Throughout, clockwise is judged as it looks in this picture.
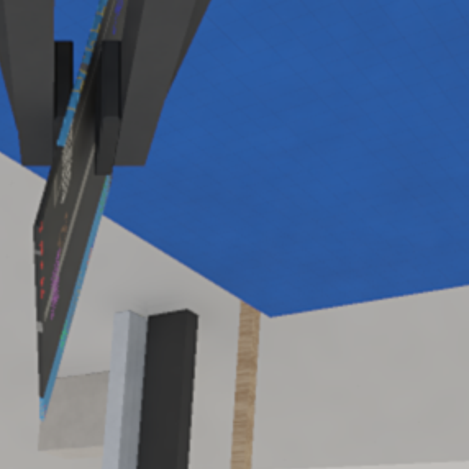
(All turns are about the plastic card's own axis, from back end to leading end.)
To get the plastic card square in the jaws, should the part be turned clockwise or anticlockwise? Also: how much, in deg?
anticlockwise, 15°

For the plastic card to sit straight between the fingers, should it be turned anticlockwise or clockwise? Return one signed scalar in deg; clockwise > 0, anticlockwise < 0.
-15

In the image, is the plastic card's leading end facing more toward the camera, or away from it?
away
